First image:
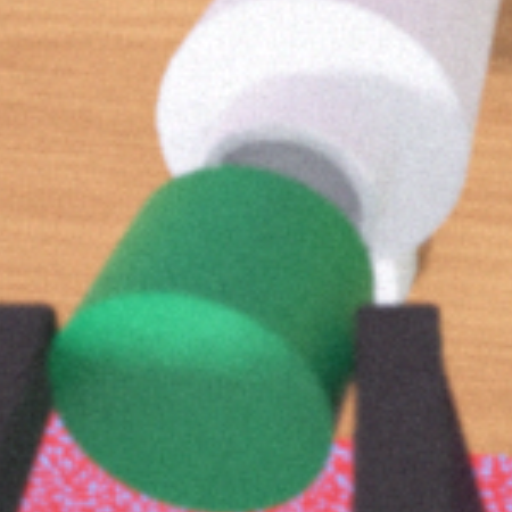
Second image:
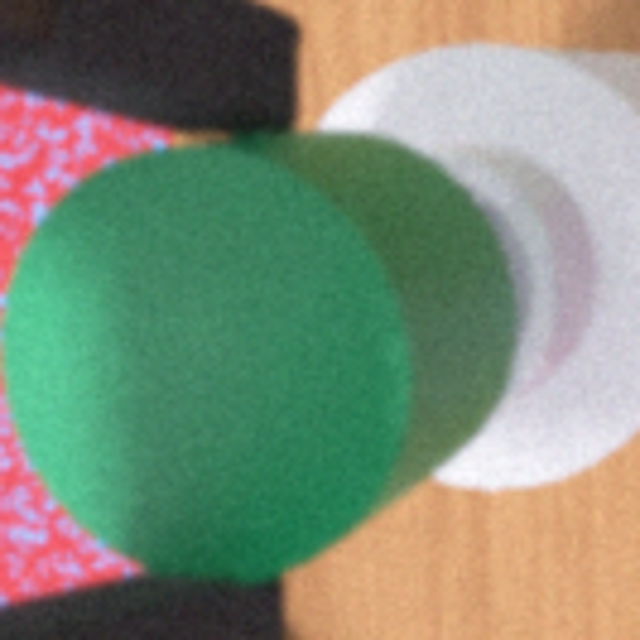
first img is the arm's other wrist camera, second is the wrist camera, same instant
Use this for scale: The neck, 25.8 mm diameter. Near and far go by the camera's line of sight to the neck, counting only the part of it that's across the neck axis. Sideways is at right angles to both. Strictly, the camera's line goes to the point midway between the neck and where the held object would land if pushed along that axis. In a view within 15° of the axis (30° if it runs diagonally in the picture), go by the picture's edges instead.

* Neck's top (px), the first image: (283, 209)
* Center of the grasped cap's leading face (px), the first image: (252, 271)
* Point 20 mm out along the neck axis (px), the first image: (242, 305)
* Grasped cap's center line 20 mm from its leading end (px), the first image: (199, 386)
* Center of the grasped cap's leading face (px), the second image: (341, 313)
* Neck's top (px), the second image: (421, 289)
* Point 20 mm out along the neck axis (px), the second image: (329, 320)
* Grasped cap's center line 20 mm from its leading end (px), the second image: (225, 358)
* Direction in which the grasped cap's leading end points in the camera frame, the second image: [0.22, -0.13, 0.97]
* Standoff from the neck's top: 15 mm
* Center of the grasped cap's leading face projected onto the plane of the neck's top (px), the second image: (409, 290)
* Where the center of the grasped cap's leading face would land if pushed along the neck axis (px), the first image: (282, 202)
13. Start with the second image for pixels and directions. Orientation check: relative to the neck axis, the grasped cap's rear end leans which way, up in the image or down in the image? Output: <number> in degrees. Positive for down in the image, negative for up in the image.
1.1
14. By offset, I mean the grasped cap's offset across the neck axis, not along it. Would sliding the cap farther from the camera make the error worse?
Yes
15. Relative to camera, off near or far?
Far
